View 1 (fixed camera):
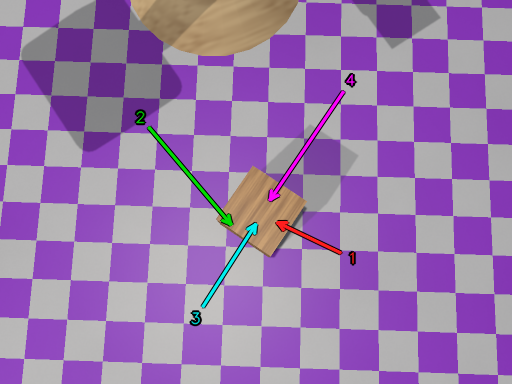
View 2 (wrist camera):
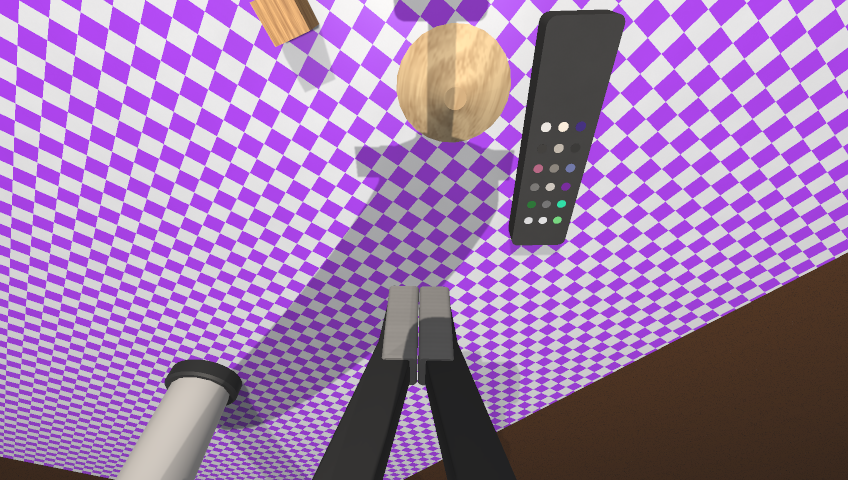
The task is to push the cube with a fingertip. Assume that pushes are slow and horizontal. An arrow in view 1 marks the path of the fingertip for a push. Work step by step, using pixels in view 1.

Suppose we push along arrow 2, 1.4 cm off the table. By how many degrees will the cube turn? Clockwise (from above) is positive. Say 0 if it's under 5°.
Center of mass: (261, 213)
Path: (149, 127) to (230, 223)
Looking along the push, its line passes 1.2 cm right of the center of mass.
Pushing on the right turns it counterclockwise.
Answer: -42
